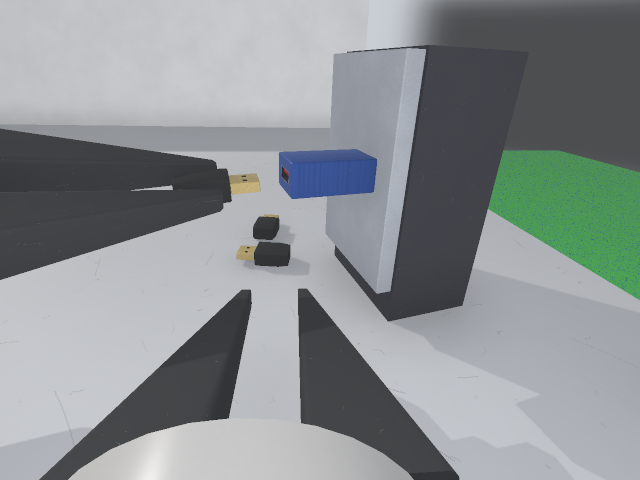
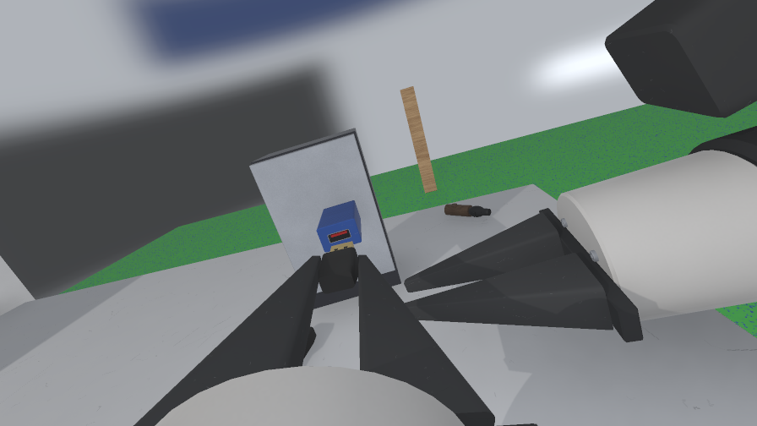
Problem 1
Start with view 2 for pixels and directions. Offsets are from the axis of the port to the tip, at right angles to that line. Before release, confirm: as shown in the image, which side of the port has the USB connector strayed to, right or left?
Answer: Right
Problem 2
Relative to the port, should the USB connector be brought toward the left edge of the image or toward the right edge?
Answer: It should be brought toward the left edge.
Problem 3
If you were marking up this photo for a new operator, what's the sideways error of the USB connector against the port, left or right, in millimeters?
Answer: Right, 2.7 mm
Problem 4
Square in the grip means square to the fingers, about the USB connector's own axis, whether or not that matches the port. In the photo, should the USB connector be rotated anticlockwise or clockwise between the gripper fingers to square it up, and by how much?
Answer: It should be rotated 16° clockwise between the fingers.
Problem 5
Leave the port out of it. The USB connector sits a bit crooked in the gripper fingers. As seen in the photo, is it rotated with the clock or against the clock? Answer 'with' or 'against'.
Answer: against
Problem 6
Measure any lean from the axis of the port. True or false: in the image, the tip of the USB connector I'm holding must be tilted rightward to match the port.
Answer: False
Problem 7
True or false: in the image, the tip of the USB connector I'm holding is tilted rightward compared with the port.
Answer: True
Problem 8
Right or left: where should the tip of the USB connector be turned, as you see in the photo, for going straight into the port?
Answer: left
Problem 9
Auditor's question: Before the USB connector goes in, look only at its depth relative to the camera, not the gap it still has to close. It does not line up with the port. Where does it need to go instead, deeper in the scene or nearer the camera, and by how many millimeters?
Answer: Nearer the camera, 1.0 mm
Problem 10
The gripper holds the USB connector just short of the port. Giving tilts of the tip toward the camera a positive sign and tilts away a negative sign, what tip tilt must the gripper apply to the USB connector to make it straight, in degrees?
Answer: -3°
